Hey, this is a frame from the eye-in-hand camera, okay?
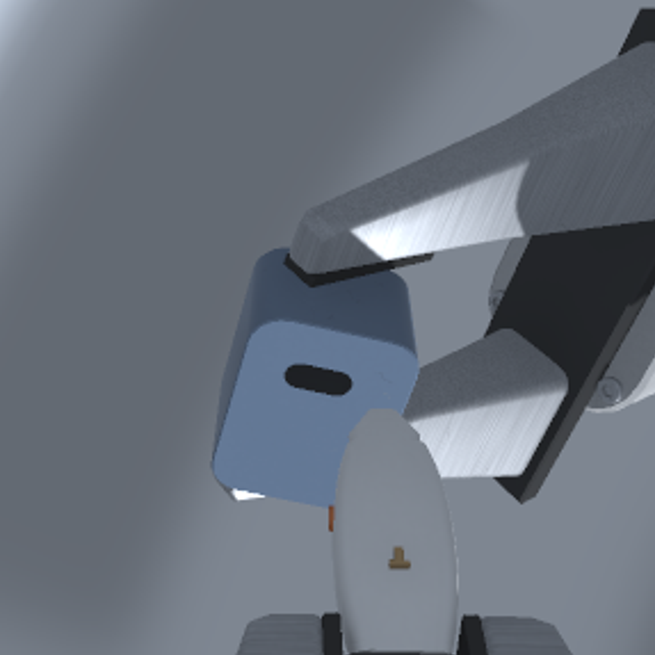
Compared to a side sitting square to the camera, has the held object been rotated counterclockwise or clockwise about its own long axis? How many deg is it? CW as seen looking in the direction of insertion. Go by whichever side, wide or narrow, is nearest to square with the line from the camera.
Clockwise, 7.6°
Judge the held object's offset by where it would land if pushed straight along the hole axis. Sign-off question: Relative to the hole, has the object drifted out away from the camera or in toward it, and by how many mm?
In toward the camera, 3.8 mm
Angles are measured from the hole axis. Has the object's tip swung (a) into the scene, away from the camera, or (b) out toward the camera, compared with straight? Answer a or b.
b
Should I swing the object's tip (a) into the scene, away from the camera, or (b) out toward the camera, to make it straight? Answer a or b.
a
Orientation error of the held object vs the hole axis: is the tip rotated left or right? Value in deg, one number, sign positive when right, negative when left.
-0.3
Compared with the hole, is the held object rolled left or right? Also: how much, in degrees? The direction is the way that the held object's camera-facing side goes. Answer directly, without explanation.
Left, 12.8°
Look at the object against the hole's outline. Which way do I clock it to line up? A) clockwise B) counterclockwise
A
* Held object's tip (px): [382, 412]
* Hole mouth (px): [318, 379]
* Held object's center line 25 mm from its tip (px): [398, 618]
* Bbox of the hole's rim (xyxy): [284, 363, 352, 395]
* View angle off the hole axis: 39.8°
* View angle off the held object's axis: 49.8°
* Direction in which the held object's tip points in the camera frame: [0.02, -0.63, 0.77]
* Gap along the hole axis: 10.6 mm
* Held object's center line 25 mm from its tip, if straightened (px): [397, 596]
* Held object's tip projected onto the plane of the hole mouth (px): [377, 354]
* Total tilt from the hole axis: 8.0°
